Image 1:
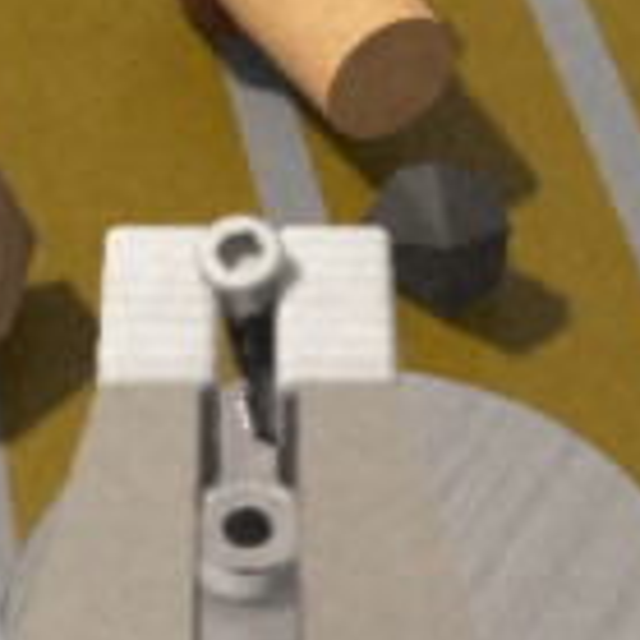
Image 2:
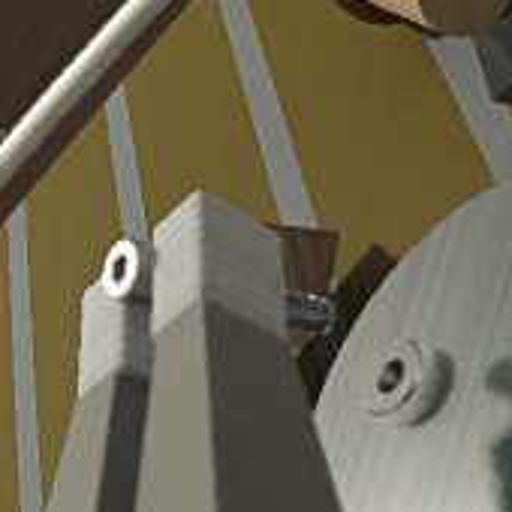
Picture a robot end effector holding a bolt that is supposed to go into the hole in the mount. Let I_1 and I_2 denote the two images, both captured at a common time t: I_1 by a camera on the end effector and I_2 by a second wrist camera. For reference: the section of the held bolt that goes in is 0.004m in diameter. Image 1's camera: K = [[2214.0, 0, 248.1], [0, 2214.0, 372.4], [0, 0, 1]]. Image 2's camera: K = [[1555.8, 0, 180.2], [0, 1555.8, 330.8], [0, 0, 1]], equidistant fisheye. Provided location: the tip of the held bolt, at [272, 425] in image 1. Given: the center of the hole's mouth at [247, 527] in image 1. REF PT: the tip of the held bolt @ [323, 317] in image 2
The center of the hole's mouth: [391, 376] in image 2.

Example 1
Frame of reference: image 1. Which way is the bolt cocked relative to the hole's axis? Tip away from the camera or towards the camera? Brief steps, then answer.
If it were straight, the bolt would be seen about 41° from end-on
It's seen about 27° from end-on
Its back end leans 41 - 27 = 14° towards the camera, so its tip points away from the camera
Answer: away
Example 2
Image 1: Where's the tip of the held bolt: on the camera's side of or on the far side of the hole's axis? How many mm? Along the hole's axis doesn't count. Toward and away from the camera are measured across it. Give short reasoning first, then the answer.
Image 1: tip at [272, 425], hole at [247, 527]
Image 2: tip at [323, 317], hole at [391, 376]
Let g be the gap along the axis, d the offset away from image 1's camera, and s the offset to the right in image 1
s ≈ 1.9 mm
In image 1 it looks 7.9 mm out along the axis: 0.62 g + 0.78 d - 0.01 s = 7.9
In image 2 it looks -1.9 mm across the axis (down is positive): -0.62 d - 0.79 s = -1.9
Solving: g = 12.0 mm, d = 0.6 mm
Answer: far side, 0.6 mm
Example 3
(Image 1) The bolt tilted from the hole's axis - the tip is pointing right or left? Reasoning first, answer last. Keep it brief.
Tip at [272, 425]
20 mm back along its center line: [248, 296]
If it were straight, that would be at [274, 239]
The difference has a component of 26.6 px left
At about 14.28 px/mm, that's 26.6 / 14.28 = 1.9 mm
Its back end leans asin(1.9 / 20) = 5° that way, so its tip points right
Answer: right
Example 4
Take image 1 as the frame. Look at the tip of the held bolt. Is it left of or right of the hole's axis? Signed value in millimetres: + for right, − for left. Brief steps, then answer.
Tip at [272, 425], hole at [247, 527]
Gap along the axis ≈ 12.0 mm
Pushed straight in, it lands at [271, 522]
Its miss has a component of 24.0 px right
Scale that way ≈ 12.31 px/mm
Offset = 24.0 / 12.31 = 1.9 mm
Answer: 1.9
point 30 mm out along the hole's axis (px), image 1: [247, 264]
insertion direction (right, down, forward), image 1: [0.00, 0.68, 0.74]
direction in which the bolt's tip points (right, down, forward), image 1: [0.10, 0.47, 0.88]
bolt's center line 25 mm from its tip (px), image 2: [128, 271]
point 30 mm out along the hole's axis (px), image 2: [179, 255]
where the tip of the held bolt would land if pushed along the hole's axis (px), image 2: [402, 363]
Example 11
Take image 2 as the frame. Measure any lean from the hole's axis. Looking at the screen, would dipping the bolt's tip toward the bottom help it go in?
Yes
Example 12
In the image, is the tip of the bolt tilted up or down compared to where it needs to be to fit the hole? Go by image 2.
up
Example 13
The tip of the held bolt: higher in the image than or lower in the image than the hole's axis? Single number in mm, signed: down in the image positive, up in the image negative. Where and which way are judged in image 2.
-1.9
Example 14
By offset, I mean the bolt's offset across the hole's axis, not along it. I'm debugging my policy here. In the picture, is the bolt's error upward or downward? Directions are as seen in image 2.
Upward
